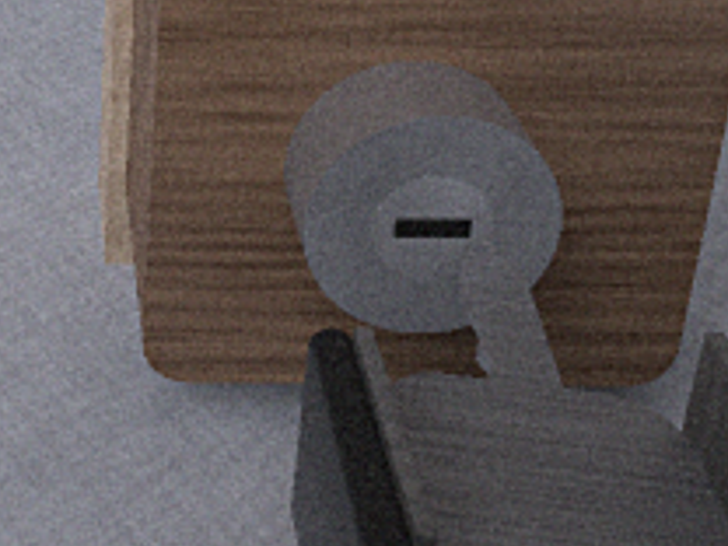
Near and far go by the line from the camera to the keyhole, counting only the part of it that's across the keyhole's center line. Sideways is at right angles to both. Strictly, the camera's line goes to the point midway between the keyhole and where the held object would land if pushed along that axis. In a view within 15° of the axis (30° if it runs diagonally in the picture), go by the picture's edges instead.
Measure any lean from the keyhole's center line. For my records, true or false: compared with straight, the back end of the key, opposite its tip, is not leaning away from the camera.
True
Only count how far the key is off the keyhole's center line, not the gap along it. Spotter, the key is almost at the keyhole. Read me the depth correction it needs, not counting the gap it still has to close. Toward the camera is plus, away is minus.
+2.9 mm
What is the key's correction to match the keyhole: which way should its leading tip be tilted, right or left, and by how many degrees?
Left, 7.5 degrees
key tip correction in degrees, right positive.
-7.5
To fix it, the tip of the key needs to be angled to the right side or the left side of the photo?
It needs to be angled to the left side.
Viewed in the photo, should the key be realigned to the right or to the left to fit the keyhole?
Left
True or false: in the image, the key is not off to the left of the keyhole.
True
